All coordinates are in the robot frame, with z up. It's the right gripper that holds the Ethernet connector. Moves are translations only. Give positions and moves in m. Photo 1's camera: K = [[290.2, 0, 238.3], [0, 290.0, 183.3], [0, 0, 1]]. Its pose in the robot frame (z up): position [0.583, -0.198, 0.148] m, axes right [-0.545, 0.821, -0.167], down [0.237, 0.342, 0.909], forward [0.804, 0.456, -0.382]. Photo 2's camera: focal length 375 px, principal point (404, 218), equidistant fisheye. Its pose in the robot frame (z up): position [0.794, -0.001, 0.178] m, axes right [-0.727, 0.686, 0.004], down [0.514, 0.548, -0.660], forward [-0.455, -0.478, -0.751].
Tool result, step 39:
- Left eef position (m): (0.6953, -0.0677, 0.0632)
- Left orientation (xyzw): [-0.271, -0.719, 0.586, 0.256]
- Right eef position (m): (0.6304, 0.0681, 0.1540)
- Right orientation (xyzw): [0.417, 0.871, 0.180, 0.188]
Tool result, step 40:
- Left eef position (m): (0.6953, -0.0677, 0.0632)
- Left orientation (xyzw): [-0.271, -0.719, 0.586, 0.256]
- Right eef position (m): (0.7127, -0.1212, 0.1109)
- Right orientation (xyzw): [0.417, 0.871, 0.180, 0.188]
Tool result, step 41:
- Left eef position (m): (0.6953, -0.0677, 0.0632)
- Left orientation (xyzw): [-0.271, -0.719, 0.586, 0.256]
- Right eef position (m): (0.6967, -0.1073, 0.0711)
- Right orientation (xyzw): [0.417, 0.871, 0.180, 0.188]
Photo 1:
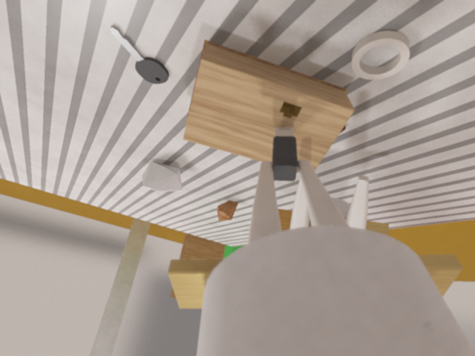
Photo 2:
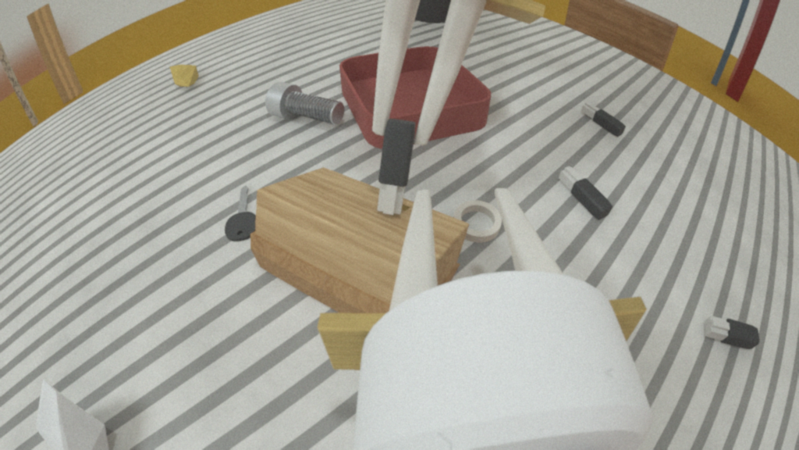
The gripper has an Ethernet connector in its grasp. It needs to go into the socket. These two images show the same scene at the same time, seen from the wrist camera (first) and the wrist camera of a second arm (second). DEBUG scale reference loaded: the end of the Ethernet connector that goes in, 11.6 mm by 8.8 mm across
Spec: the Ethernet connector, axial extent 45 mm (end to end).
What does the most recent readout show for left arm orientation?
[-0.271, -0.719, 0.586, 0.256]
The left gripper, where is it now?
(0.6953, -0.0677, 0.0632)
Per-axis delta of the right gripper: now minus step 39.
(0.0663, -0.1754, -0.0829)
